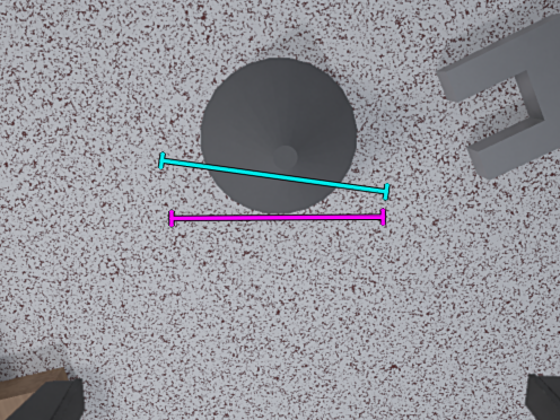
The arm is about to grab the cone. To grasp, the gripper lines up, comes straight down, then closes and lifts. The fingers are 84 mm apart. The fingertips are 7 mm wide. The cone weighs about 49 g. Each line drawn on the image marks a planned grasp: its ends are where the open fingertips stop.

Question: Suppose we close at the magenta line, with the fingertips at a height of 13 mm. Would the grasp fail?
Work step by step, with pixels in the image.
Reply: Open fingertips: [171, 218] and [383, 216]
Way in: clear.
Between the pads: nothing. They close 3 mm to the side of it.
Answer: Yes.
